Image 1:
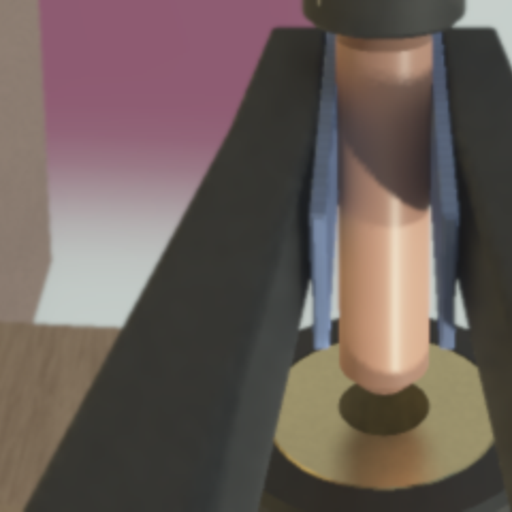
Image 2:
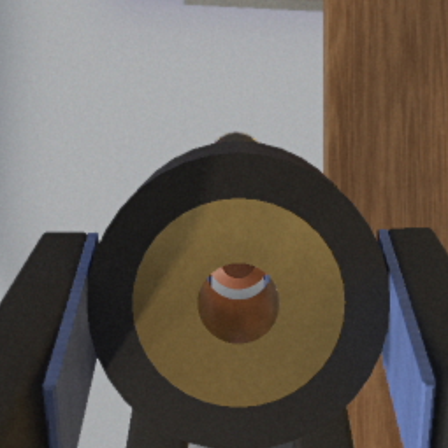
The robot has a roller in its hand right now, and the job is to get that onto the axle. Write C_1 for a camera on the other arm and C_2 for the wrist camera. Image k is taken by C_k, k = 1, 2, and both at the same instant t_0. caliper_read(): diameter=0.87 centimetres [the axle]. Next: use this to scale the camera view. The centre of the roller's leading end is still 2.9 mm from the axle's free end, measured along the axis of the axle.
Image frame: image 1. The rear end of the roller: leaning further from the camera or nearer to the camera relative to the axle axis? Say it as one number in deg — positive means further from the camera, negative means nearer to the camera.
+1.3
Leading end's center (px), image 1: [384, 405]
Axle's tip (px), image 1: [383, 379]
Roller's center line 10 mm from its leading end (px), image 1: [384, 490]
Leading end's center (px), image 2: [238, 265]
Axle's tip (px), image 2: [238, 261]
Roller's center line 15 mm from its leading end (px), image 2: [238, 290]
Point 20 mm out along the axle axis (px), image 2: [239, 297]
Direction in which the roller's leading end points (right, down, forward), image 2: [-0.01, -0.08, 1.00]
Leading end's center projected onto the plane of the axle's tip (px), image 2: [238, 261]
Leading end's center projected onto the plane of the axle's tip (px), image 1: [384, 379]
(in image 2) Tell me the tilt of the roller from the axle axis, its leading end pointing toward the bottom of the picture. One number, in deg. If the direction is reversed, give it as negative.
+1.3
